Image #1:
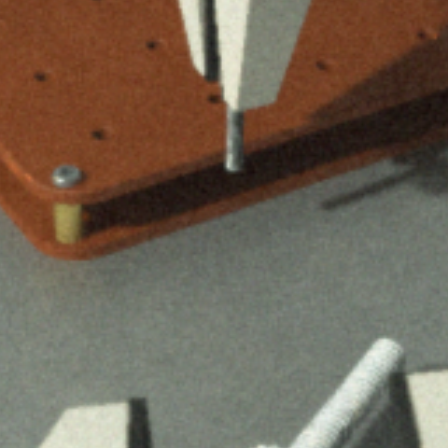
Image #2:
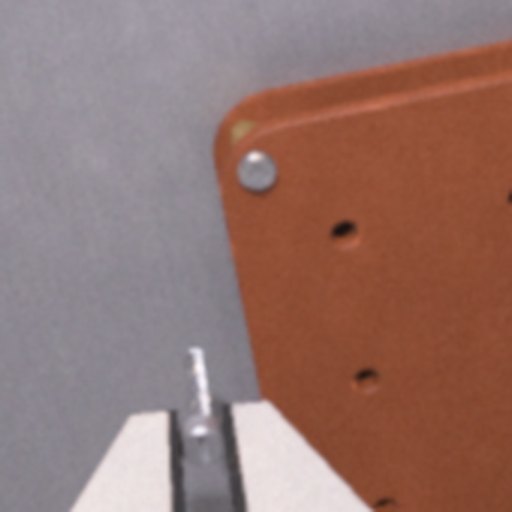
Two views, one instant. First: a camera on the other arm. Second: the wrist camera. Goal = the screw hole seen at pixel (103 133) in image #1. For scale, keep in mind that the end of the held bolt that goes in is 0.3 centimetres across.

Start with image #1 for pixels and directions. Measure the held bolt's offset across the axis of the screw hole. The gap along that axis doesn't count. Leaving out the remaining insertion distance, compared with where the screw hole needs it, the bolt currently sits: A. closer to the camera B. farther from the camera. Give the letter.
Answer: A

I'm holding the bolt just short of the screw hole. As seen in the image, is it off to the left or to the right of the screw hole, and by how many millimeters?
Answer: To the right, 24 mm

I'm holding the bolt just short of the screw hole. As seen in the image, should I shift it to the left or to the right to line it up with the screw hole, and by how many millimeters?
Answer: To the left, 24 mm
